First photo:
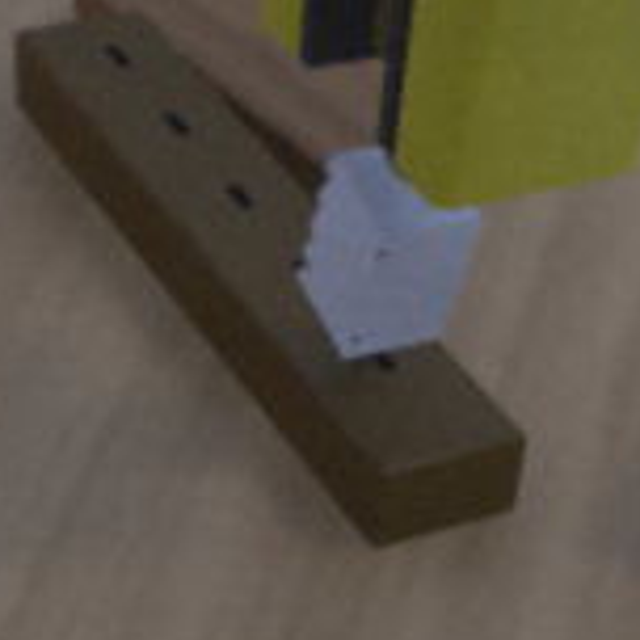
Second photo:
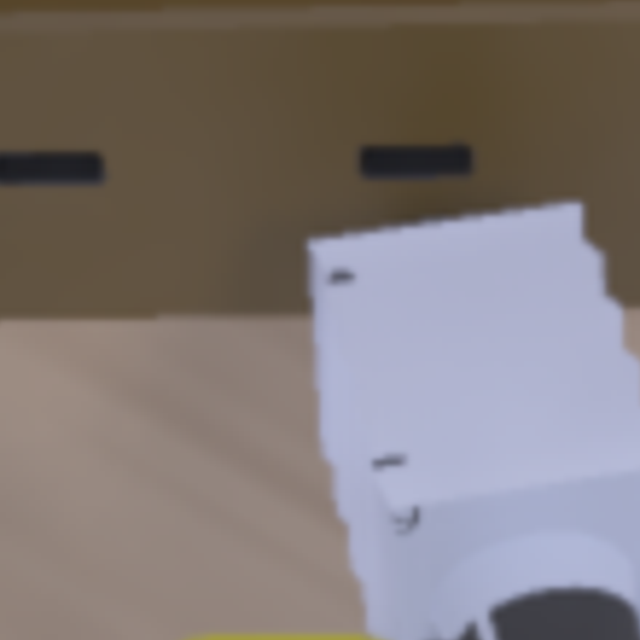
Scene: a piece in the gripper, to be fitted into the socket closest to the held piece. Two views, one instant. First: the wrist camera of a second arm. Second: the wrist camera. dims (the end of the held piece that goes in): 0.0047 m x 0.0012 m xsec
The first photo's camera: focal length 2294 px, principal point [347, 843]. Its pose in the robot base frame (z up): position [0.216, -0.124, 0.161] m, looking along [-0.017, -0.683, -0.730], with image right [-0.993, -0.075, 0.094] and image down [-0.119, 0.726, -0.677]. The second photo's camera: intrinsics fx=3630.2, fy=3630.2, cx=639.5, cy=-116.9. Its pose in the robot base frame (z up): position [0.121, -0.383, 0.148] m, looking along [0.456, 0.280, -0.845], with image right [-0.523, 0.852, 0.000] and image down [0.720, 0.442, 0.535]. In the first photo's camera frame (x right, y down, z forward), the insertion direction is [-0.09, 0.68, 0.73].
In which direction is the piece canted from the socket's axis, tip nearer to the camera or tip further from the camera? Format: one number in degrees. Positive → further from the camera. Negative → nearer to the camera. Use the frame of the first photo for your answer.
+11

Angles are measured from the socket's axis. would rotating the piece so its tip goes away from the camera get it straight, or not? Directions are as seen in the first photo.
no

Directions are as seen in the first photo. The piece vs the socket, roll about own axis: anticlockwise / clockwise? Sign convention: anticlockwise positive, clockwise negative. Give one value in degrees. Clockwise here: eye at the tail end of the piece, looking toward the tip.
-1

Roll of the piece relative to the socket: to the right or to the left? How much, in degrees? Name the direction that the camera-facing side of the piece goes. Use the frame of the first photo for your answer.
1° left

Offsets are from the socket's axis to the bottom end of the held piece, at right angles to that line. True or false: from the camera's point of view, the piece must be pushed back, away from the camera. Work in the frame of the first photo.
True

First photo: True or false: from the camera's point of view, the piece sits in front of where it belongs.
True

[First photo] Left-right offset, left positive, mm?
2.8 mm

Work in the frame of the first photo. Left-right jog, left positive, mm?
-2.8 mm

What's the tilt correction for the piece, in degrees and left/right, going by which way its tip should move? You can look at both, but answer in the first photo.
8° right

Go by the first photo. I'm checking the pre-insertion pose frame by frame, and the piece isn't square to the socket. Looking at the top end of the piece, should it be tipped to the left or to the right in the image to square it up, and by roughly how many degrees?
To the left, about 8°
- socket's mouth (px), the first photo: [379, 356]
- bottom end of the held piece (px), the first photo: [354, 358]
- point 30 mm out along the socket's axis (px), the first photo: [410, 112]
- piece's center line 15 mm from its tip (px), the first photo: [384, 261]
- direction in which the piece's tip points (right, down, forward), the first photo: [-0.21, 0.50, 0.84]
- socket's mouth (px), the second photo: [416, 162]
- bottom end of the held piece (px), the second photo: [416, 222]
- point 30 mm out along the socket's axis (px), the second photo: [377, 611]
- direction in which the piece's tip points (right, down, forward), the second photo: [-0.23, -0.51, 0.83]
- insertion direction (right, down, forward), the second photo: [0.00, -0.53, 0.84]
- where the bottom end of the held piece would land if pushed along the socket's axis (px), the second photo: [417, 216]
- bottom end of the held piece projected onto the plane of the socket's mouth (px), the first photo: [353, 361]
